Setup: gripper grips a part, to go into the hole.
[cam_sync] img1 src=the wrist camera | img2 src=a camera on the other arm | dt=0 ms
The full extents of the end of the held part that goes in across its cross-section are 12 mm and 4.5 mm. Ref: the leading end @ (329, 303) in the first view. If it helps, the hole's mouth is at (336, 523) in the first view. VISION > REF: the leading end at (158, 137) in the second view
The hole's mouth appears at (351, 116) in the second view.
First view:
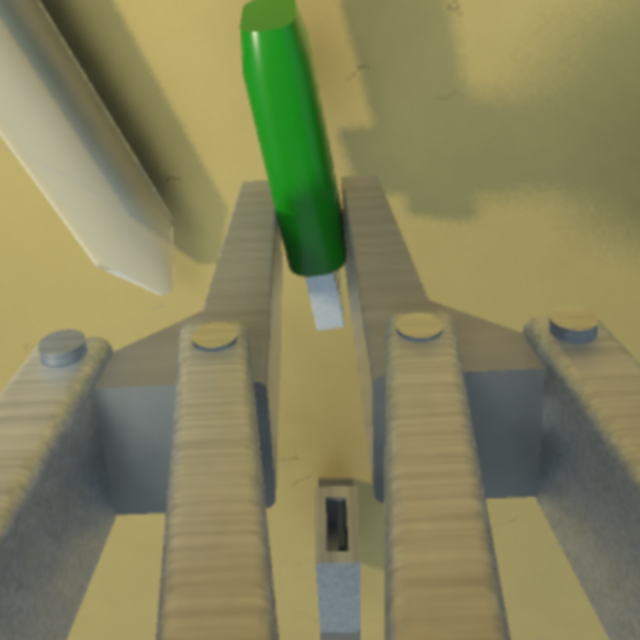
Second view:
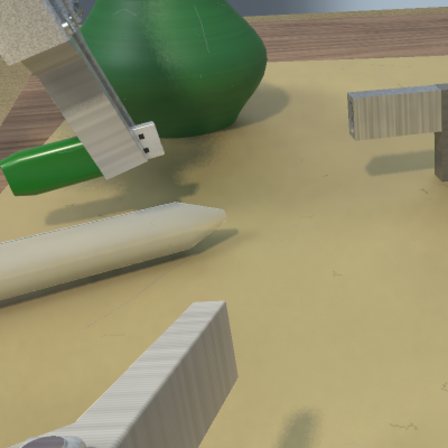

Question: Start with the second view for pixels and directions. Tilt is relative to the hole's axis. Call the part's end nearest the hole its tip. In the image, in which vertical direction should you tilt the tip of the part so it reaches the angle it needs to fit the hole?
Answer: Down
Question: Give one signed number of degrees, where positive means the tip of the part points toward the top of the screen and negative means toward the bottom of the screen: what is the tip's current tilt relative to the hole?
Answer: 10
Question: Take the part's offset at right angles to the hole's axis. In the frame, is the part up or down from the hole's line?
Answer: It's down from the line in the frame.
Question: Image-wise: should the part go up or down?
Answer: Up
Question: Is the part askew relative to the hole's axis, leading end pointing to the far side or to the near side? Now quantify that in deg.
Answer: far side, 5°
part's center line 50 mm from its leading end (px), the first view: (269, 20)
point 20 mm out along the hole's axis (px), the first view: (335, 475)
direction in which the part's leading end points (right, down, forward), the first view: [0.18, 0.84, 0.51]
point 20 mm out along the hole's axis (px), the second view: (301, 121)
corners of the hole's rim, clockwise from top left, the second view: (348, 99), (351, 102), (353, 133), (350, 129)
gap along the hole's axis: 72.4 mm
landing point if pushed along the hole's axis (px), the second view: (351, 118)
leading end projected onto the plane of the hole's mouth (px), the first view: (336, 519)
